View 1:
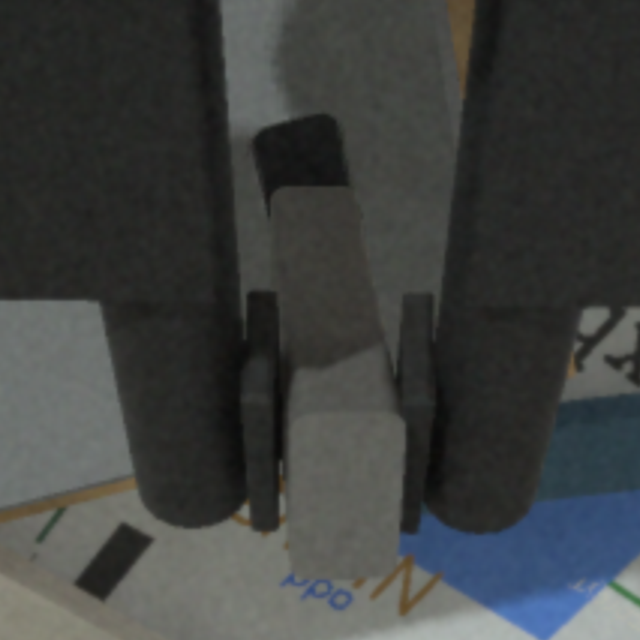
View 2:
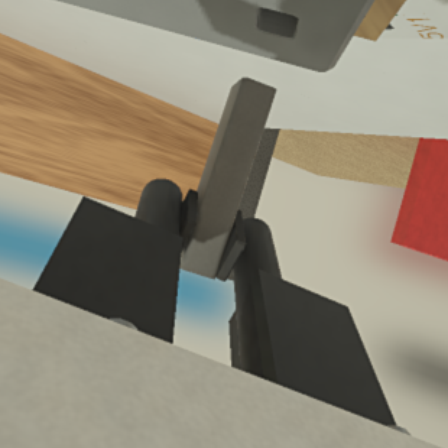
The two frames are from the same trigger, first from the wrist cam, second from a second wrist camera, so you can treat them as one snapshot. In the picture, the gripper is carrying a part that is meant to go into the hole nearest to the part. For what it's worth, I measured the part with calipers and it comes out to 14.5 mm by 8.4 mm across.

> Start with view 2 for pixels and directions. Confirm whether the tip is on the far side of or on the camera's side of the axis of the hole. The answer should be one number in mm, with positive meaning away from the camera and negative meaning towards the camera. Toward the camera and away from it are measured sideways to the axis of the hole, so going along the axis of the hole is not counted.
0.0
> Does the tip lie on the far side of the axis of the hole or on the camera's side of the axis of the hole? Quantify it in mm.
0.0 mm
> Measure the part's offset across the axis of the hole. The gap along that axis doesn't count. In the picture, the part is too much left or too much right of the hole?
Too much left
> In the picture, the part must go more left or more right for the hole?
More right
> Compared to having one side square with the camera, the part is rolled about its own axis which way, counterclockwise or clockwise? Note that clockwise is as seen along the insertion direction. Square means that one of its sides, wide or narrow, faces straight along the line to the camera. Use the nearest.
Clockwise
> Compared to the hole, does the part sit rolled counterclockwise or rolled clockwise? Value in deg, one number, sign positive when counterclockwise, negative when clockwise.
-14.0
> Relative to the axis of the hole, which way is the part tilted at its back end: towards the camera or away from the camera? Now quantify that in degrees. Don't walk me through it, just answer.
Towards, 1.4 degrees
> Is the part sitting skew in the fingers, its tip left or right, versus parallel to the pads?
Left
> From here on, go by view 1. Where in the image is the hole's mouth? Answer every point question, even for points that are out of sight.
[308, 194]
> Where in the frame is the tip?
[312, 259]
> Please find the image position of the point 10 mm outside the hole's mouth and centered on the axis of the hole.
[316, 231]
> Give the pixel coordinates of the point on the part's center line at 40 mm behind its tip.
[341, 467]
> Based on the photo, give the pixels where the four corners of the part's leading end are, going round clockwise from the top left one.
[270, 187], [357, 185], [352, 327], [270, 328]
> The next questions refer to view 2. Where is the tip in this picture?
[253, 88]
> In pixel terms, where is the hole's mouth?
[276, 24]
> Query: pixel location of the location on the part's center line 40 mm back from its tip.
[199, 250]
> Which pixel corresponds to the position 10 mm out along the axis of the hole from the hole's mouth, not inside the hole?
[264, 64]
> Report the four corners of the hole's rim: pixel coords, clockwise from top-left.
[257, 6], [299, 17], [292, 40], [256, 30]
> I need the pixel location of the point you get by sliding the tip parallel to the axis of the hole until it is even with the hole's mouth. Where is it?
[272, 23]
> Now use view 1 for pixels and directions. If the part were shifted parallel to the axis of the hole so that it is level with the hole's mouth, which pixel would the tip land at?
[299, 196]
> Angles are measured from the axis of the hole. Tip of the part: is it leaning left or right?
Right.
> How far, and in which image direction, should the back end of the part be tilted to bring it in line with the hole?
1.7° to the right
